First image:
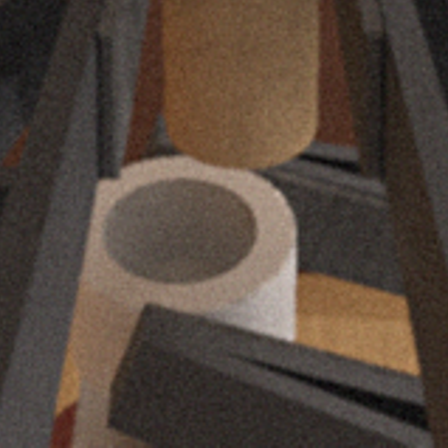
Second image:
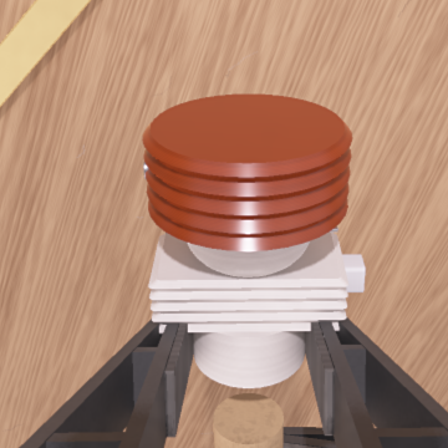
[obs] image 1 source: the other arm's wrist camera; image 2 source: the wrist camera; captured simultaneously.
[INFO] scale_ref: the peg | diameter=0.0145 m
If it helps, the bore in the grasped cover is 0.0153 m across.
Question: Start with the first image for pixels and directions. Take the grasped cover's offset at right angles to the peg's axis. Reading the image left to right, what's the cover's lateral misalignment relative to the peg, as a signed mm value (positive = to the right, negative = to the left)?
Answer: -6.0 mm
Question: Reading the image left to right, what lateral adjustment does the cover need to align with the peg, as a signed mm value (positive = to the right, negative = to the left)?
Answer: +6.0 mm
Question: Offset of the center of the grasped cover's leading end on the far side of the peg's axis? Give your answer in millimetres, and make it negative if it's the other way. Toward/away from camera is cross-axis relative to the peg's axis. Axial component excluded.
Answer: -0.2
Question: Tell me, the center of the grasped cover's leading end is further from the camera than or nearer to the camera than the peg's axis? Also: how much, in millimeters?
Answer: Nearer, 0.2 mm
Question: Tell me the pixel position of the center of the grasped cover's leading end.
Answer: (180, 228)
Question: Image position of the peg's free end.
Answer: (241, 120)
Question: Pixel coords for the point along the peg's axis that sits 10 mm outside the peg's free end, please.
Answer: (241, 206)
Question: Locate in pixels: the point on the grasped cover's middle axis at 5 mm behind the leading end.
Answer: (180, 269)
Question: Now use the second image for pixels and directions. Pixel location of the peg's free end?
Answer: (248, 417)
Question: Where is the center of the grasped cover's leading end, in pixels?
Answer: (249, 350)
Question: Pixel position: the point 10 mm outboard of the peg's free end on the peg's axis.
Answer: (248, 379)
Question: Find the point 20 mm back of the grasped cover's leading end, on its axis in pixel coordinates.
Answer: (248, 268)
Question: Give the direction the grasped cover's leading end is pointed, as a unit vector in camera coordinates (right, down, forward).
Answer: [0.00, 0.89, 0.46]
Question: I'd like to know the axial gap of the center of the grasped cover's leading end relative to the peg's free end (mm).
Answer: 12.4 mm
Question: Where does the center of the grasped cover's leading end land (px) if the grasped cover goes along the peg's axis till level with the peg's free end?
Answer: (249, 397)
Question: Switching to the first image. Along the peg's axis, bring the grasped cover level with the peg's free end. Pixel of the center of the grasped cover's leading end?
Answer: (178, 123)
